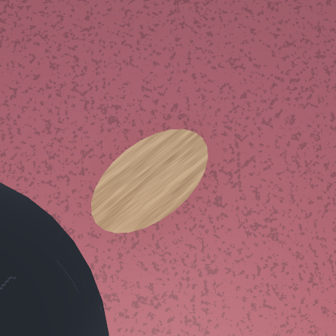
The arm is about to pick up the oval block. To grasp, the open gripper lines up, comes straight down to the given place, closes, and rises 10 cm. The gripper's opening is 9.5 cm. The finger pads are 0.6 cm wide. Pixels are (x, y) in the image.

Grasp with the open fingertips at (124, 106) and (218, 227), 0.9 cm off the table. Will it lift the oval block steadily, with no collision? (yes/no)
yes
